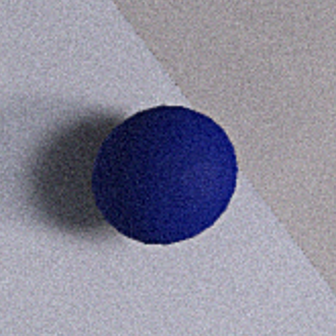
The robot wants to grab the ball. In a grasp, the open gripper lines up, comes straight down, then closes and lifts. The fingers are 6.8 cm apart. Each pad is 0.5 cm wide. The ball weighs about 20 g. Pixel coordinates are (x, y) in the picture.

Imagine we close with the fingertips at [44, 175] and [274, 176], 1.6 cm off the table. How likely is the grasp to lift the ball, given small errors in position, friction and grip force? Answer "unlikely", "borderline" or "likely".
likely
